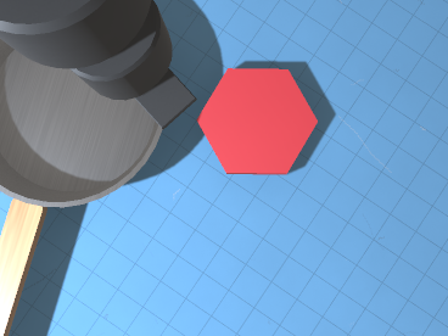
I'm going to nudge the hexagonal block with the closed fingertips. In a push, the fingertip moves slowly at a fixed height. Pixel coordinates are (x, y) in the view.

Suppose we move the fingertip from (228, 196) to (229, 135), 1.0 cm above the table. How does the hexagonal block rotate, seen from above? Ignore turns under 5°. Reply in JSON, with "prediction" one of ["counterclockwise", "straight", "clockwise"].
{"prediction": "clockwise"}
